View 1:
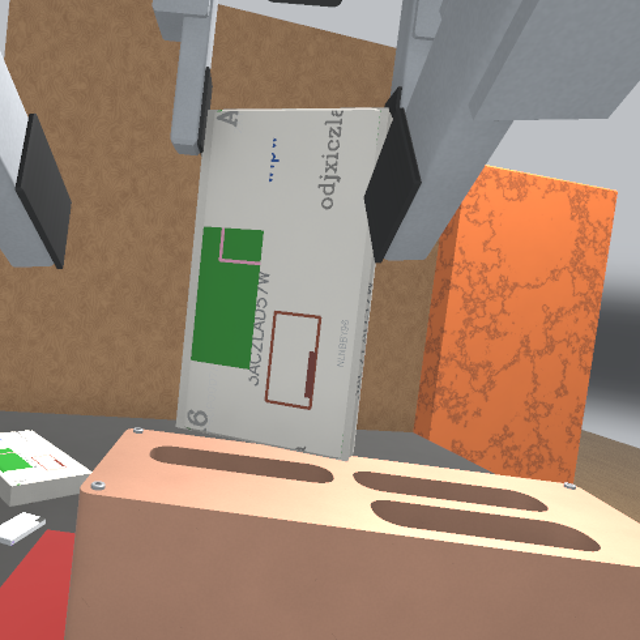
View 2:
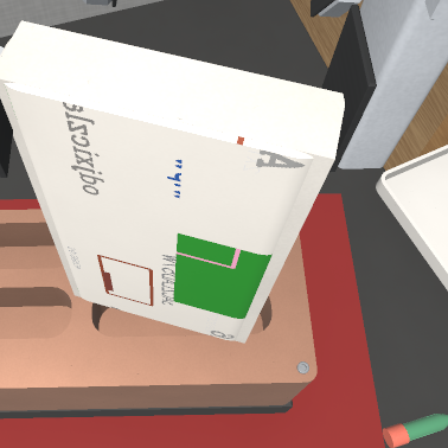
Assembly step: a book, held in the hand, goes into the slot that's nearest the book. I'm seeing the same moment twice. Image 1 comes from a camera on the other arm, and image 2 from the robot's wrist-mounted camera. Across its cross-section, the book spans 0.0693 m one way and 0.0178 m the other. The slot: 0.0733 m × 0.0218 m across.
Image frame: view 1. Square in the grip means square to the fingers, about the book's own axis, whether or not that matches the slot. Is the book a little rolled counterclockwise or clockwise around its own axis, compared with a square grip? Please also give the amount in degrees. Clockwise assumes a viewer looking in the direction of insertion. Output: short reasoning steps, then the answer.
Across its tip, its midline runs from [184, 423] to [351, 456]
Square in the fingers, that would run from [178, 429] to [350, 448]
So it's rolled about 17° clockwise
=> 17° clockwise
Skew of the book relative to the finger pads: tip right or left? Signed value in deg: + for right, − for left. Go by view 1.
1
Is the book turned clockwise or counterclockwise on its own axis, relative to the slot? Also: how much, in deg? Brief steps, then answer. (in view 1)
Across its tip, its midline runs from [184, 423] to [351, 456]
Matched to the slot, that would run from [178, 429] to [350, 448]
So it's rolled about 17° clockwise
=> 17° clockwise
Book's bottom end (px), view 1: [263, 438]
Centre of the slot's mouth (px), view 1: [241, 463]
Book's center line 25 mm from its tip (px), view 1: [270, 376]
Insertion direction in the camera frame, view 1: [-0.12, 0.99, 0.05]
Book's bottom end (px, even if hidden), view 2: [162, 299]
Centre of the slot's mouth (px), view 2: [181, 309]
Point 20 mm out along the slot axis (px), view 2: [182, 293]
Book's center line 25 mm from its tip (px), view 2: [163, 276]
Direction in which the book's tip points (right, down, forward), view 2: [-0.01, 0.45, 0.89]
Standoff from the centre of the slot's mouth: 11.2 mm
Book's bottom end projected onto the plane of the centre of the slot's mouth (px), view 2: [163, 308]
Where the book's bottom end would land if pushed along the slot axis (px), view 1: [260, 466]
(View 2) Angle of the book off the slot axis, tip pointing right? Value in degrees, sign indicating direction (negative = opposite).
-1
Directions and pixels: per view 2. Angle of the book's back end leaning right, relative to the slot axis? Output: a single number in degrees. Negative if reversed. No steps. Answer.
1
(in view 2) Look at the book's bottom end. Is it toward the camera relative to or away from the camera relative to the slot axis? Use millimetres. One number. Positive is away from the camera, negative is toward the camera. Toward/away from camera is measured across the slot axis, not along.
0.2
